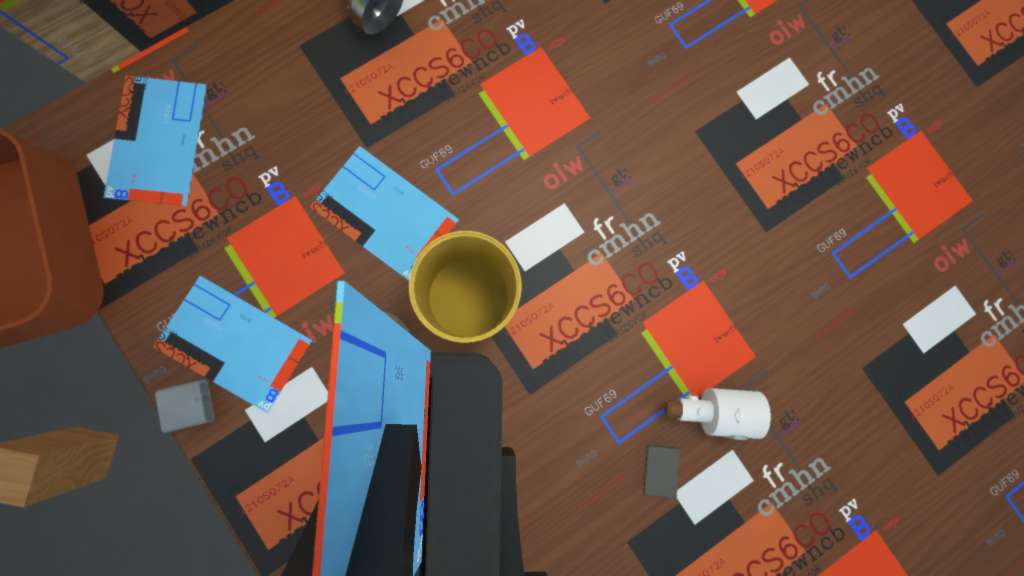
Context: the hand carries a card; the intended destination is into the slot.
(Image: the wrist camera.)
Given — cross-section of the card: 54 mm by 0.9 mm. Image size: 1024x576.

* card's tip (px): (424, 451)
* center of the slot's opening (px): (425, 479)
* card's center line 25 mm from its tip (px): (409, 460)
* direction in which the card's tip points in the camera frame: [-0.02, 0.22, 0.97]
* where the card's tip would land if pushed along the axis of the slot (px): (425, 449)
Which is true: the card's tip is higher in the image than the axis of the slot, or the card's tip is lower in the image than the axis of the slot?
higher
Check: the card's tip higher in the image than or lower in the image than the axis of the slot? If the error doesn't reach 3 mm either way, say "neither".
higher
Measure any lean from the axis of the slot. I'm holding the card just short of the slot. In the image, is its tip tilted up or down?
Down
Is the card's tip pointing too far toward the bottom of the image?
Yes
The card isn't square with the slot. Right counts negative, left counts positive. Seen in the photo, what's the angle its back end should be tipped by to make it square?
-3°
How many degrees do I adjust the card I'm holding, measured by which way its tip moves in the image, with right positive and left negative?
-3°
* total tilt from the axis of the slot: 7°
